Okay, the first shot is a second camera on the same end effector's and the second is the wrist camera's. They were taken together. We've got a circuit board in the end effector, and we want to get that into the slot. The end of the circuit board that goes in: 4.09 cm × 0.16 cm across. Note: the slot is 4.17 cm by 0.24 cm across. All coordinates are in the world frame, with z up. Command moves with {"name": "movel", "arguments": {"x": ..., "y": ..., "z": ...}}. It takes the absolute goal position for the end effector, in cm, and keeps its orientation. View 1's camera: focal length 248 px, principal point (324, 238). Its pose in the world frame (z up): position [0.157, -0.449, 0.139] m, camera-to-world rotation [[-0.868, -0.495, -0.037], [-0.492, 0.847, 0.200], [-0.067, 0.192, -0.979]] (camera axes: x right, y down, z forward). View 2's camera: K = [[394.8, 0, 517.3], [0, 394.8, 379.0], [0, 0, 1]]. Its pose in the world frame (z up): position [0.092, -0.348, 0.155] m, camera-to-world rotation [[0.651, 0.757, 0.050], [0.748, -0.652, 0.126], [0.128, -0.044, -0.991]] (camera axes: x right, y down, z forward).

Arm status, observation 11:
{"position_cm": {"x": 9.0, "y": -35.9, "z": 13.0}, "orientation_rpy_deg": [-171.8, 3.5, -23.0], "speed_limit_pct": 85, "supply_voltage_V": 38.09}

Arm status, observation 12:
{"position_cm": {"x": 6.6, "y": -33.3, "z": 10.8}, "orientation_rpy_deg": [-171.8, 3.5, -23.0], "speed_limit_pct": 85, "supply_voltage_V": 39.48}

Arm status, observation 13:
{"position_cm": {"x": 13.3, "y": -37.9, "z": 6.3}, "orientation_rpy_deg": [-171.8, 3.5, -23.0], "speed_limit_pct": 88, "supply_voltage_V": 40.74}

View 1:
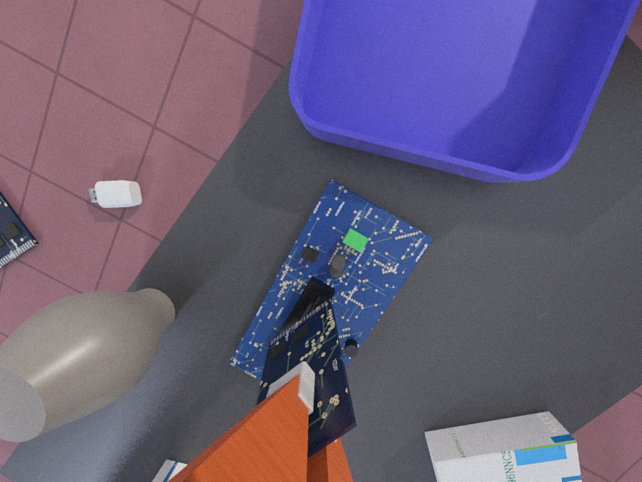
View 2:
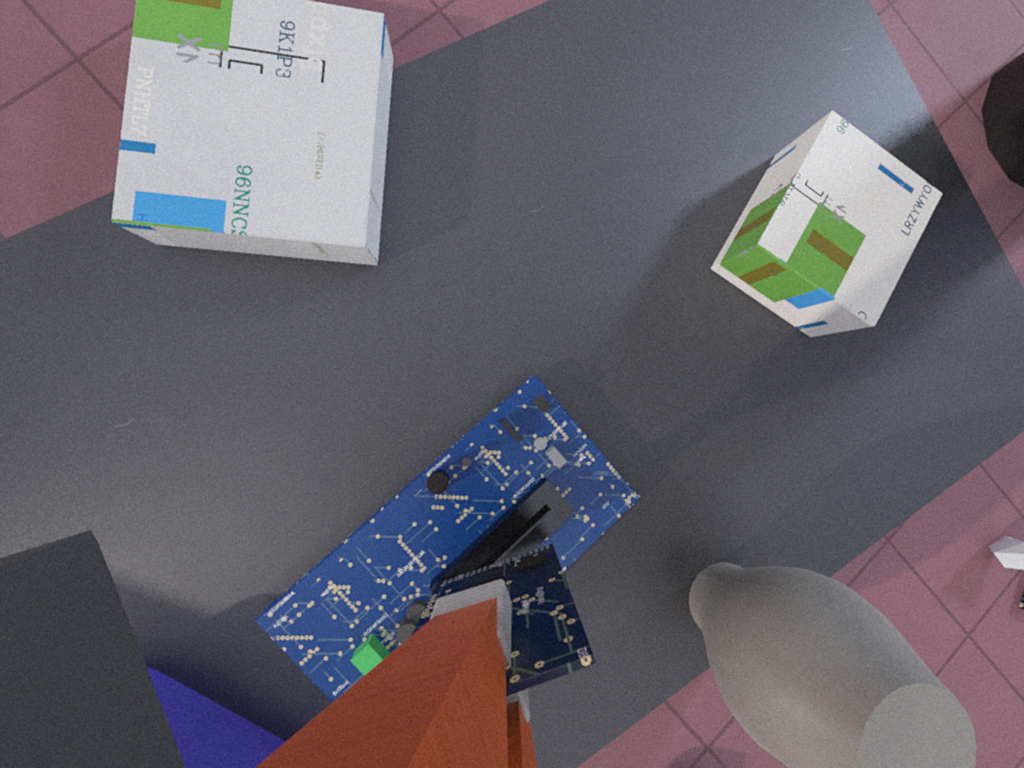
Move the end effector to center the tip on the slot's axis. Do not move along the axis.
{"name": "movel", "arguments": {"x": 13.2, "y": -37.4, "z": 6.3}}
